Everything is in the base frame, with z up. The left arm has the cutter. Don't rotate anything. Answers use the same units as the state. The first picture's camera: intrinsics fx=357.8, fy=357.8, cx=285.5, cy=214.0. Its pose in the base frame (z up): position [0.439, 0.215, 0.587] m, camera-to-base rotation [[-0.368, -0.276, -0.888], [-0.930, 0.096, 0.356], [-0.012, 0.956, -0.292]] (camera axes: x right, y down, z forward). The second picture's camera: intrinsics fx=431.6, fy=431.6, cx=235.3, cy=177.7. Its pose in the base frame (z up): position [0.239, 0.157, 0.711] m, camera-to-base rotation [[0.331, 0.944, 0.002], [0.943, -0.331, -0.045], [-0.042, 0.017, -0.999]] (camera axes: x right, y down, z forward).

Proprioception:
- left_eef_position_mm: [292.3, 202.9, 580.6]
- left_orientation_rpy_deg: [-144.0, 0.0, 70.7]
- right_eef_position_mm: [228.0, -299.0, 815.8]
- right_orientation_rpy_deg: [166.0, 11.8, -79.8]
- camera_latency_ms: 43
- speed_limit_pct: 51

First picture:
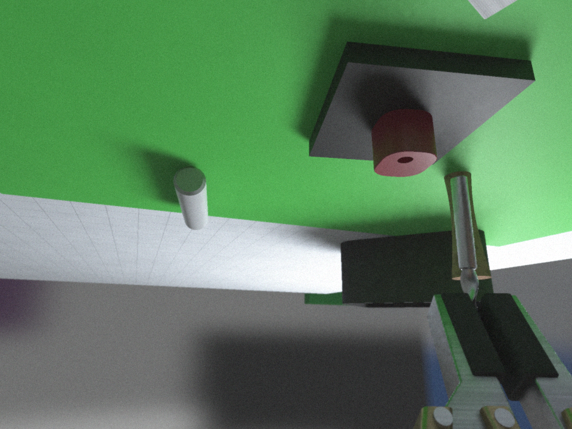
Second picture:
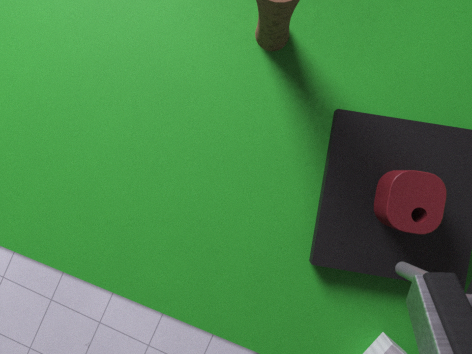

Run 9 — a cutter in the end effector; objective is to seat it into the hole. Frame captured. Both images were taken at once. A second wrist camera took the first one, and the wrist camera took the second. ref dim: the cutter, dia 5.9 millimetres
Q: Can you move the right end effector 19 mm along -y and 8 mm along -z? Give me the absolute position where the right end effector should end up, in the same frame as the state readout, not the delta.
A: [228.0, -318.0, 807.8]
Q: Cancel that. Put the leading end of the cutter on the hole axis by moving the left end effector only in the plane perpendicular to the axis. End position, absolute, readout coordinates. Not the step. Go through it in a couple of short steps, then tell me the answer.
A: Now at [292.3, 202.9, 580.6]
Move by [-14.6, 19.2, 0.0]
x: 292.3 - 14.6 = 277.7
y: 202.9 + 19.2 = 222.1
z: 580.6 + 0.0 = 580.6
Final answer: [277.7, 222.1, 580.6]
